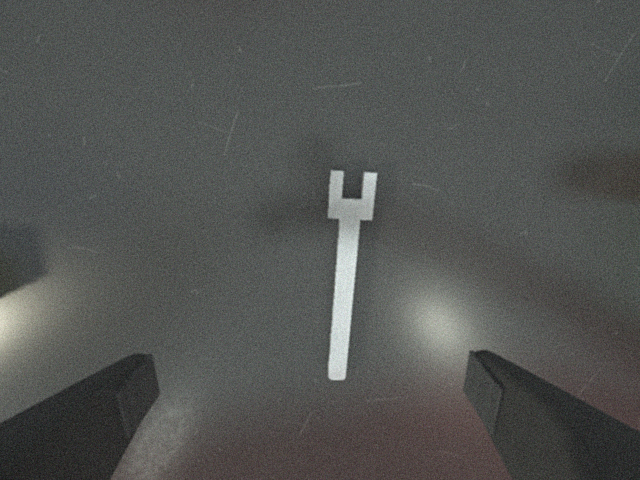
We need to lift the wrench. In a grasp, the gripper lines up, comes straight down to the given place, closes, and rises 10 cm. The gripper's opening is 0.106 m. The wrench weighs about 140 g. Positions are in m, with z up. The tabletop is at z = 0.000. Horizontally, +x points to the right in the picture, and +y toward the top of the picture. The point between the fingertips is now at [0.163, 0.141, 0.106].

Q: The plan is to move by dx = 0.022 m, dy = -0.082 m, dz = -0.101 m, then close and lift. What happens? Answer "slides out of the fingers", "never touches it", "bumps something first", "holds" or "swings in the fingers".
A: holds

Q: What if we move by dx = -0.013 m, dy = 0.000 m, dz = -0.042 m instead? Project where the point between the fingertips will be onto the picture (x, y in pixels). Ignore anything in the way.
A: [287, 310]
